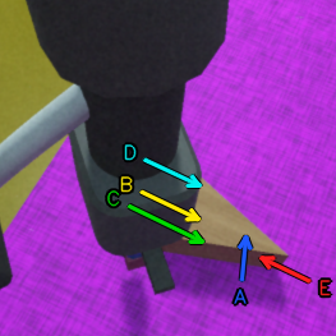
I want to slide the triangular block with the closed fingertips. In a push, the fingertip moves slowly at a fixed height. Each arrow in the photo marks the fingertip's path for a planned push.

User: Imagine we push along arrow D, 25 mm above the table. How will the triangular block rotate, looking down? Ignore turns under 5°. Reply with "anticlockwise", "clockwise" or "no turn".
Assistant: clockwise
